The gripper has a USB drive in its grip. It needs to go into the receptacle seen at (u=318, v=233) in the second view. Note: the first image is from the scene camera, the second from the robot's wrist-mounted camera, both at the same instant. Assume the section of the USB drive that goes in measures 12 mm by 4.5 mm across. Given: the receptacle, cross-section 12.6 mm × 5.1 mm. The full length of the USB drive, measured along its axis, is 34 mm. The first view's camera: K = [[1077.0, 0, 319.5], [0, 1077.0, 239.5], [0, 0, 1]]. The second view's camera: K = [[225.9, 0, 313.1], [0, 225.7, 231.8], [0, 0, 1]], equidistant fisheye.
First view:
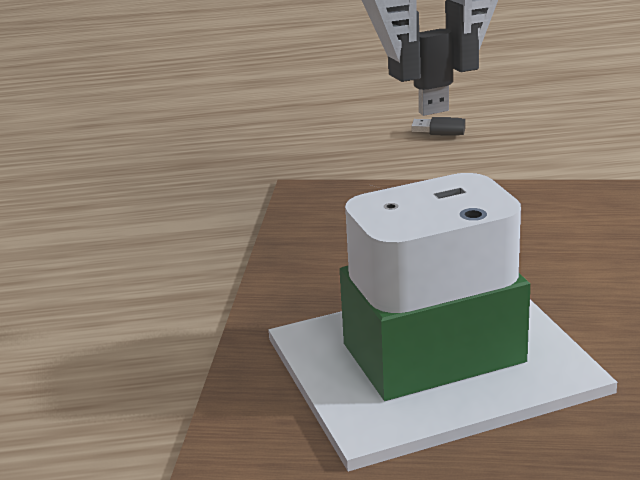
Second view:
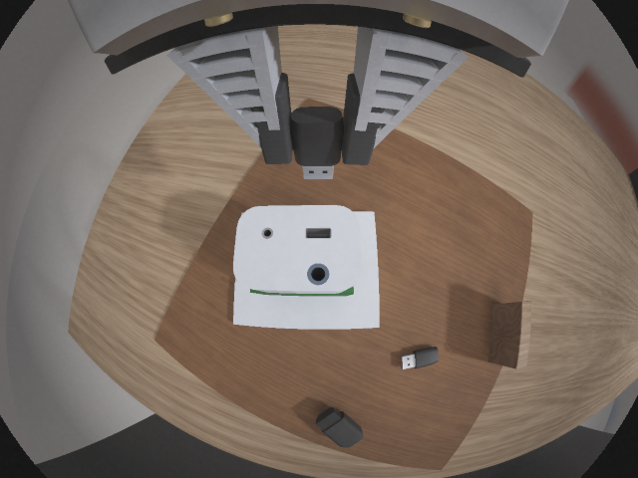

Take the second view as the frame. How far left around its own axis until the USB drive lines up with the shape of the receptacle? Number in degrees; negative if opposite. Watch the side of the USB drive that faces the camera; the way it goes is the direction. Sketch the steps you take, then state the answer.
Across its lower end, its midline runs from [303, 174] to [332, 174]
Matched to the receptacle, that would run from [303, 175] to [332, 174]
So it's rolled about 0°
Answer: 0

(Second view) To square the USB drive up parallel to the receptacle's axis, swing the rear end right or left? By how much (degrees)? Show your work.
Lower end at [318, 174]
30 mm back along its center line: [316, 123]
If it were straight, that would be at [316, 123]
The difference has a component of 0.0 px left
At about 3.29 px/mm, that's 0.0 / 3.29 = 0.0 mm
Its rear end leans asin(0.0 / 30) = 0° that way
Answer: 0°

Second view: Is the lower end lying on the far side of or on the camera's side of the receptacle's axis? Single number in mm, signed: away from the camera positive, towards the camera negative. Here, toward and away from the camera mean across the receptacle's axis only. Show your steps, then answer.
The second view: lower end at [318, 174], receptacle at [318, 233]
The first view: lower end at [433, 111], receptacle at [449, 193]
Let g be the gap along the axis, d the offset away from the second view's camera, and s the offset to the right in the second view
s ≈ 0.8 mm
In the second view it looks 24.2 mm out along the axis: 0.3 g + 0.95 d - 0.01 s = 24.2
In the first view it looks 33.8 mm out along the axis: 0.9 g + 0.39 d + 0.21 s = 33.8
Solving: g = 30.5 mm, d = 15.9 mm
Answer: +15.9
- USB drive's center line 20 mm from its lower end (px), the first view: [433, 66]
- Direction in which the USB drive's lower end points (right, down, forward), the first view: [0.06, 0.88, 0.48]
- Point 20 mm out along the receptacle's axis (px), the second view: [317, 219]
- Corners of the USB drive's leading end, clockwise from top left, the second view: [304, 170], [332, 170], [332, 179], [303, 179]
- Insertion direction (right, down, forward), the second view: [0.03, 0.30, 0.95]
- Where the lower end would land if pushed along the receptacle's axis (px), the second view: [319, 205]
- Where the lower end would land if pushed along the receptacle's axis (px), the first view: [434, 178]

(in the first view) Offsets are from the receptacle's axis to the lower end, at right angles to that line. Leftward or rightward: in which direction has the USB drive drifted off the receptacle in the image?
Leftward

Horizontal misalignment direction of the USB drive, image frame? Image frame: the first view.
left

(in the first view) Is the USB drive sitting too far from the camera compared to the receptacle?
Yes
